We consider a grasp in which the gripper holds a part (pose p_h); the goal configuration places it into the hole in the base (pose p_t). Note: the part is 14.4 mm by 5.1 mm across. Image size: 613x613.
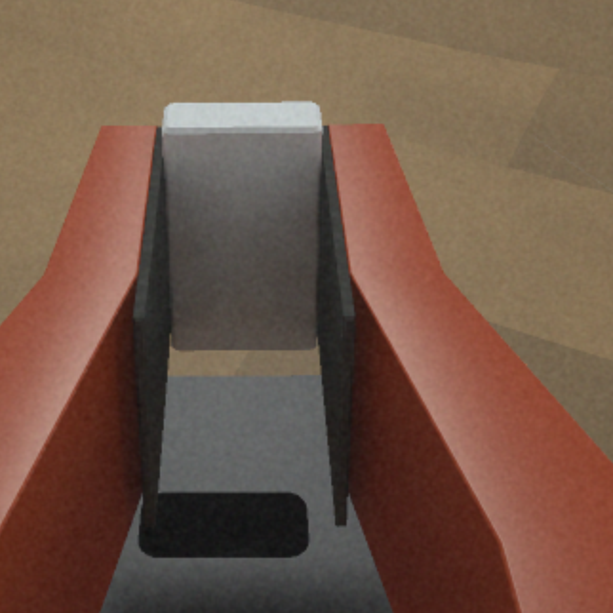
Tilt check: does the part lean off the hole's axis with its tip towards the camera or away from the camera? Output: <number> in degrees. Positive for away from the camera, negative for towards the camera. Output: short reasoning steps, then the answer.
If it were straight, the part would be seen about 48° from end-on
It's seen about 48° from end-on
Its top leans 48 - 48 = 0°
Final answer: 0

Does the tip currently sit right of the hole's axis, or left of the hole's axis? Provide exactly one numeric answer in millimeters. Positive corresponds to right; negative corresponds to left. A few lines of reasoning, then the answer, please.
Tip at [244, 335], hole at [223, 524]
Gap along the axis ≈ 17.0 mm
Pushed straight in, it lands at [245, 459]
Its miss has a component of 22.3 px right
Scale that way ≈ 9.69 px/mm
Offset = 22.3 / 9.69 = 2.3 mm
Final answer: +2.3

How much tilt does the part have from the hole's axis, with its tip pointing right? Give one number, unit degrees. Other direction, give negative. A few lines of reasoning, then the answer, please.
Tip at [244, 335]
20 mm back along its center line: [242, 166]
If it were straight, that would be at [243, 167]
The difference has a component of 0.4 px left
At about 10.76 px/mm, that's 0.4 / 10.76 = 0.0 mm
Its top leans asin(0.0 / 20) = 0° that way
Final answer: 0

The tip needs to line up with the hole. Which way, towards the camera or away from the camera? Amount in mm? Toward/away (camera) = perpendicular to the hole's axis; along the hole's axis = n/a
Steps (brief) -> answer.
Tip at [244, 335], hole at [223, 524]
Gap along the axis ≈ 17.0 mm
Pushed straight in, it lands at [245, 459]
Its miss has a component of 63.8 px away from the camera
Scale that way ≈ 8.11 px/mm
Offset = 63.8 / 8.11 = 7.9 mm
Final answer: towards, 7.9 mm

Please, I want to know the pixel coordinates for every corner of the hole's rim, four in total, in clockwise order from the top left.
[142, 492], [306, 492], [310, 557], [136, 558]

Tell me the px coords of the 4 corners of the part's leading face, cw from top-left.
[177, 321], [310, 320], [313, 350], [175, 350]

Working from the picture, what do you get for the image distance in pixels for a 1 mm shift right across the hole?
10.0

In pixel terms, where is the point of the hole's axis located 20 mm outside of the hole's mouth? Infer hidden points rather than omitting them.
[220, 370]

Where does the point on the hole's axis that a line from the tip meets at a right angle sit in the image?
[221, 395]
